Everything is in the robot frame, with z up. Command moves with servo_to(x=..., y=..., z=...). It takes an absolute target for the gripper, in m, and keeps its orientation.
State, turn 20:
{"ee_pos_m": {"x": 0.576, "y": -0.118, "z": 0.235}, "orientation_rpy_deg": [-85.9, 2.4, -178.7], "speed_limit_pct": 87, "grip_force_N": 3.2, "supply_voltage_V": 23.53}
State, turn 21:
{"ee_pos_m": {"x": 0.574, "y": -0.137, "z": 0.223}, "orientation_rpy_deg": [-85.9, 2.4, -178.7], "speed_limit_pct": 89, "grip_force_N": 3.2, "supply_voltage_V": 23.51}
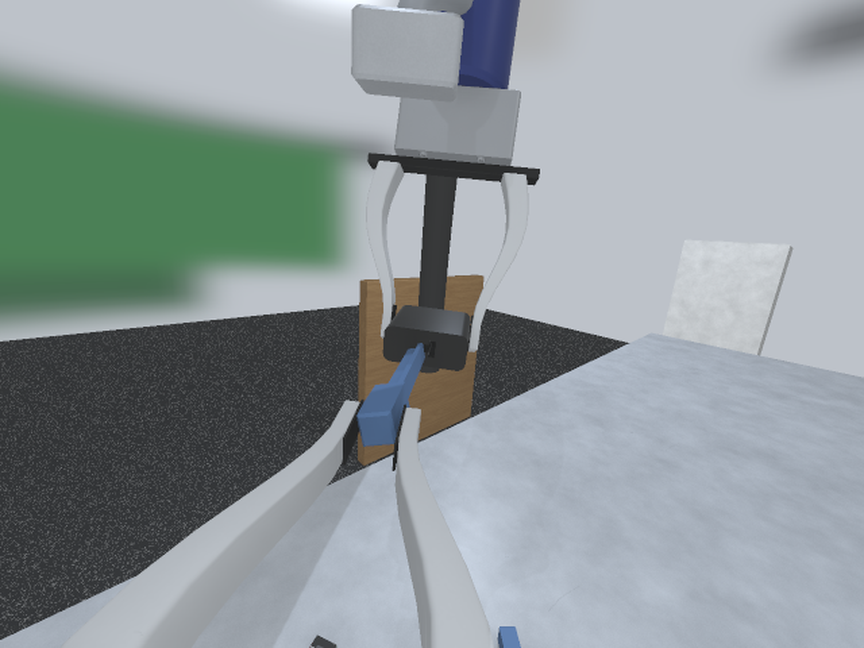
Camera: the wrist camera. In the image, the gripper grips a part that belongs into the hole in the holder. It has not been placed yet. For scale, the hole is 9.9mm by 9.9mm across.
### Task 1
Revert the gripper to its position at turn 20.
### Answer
servo_to(x=0.576, y=-0.118, z=0.235)

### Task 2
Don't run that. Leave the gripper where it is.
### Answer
servo_to(x=0.574, y=-0.137, z=0.223)
